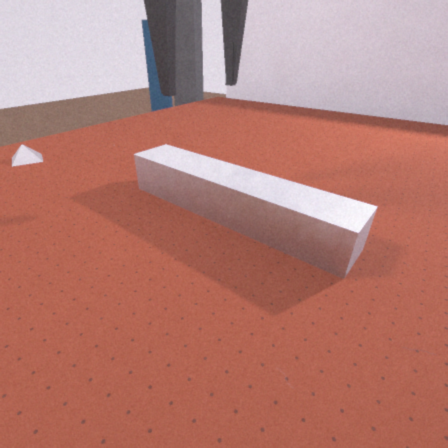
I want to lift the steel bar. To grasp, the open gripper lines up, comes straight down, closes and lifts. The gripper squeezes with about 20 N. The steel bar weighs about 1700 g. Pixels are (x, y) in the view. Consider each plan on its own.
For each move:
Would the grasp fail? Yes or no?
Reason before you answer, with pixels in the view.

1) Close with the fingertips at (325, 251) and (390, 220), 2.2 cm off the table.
Way in: clear.
The fingers overlap it by 1.0 cm from their tips.
They meet a corner or a slope.
That's too steep for friction to hold.
Answer: Yes

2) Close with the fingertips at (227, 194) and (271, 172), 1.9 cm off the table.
Way in: a finger hits the steel bar at (230, 180).
Answer: Yes
